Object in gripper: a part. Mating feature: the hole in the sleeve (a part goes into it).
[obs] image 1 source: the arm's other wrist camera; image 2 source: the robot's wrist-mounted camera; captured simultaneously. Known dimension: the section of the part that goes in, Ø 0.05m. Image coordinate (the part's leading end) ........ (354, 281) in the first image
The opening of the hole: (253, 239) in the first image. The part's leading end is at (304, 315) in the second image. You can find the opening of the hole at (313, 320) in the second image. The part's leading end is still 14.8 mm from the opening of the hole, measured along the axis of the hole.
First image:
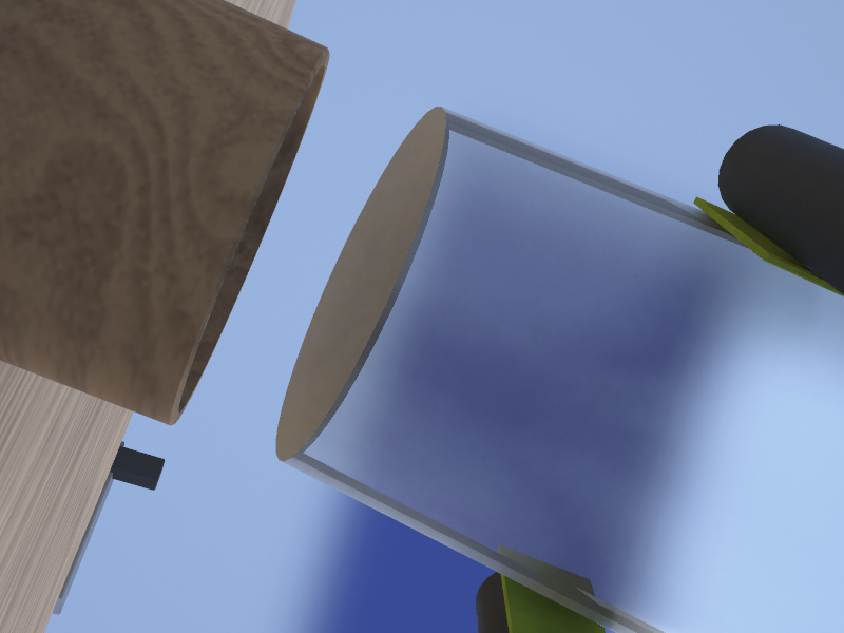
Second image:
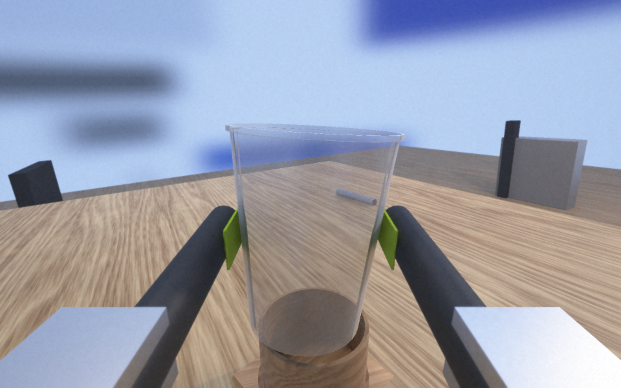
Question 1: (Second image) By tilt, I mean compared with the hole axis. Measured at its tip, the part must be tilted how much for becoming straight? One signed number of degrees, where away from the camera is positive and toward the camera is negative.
+4.4°
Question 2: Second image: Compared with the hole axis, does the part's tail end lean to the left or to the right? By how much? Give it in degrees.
3.2 deg right
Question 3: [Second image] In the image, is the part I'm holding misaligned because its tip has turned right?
No
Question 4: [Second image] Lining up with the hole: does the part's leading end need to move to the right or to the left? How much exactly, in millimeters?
4.6 mm right
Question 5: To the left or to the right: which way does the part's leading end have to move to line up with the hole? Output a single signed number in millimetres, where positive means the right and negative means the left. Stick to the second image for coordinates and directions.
4.6
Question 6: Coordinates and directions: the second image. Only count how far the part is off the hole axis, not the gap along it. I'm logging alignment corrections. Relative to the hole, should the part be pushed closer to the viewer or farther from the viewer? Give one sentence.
It should be pushed farther from the viewer.
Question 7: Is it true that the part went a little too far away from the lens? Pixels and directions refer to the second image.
No
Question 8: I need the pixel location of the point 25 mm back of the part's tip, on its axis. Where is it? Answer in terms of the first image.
(519, 356)
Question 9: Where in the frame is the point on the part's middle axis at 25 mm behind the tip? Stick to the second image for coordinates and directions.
(307, 267)
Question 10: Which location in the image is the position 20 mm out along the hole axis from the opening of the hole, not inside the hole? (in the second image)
(313, 288)
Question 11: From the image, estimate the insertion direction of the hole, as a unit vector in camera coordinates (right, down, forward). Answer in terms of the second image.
[0.00, 0.95, 0.33]
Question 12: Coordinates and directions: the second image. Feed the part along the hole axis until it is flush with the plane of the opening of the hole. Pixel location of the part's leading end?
(304, 340)
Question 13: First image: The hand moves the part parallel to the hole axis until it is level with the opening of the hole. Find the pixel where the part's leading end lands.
(248, 236)
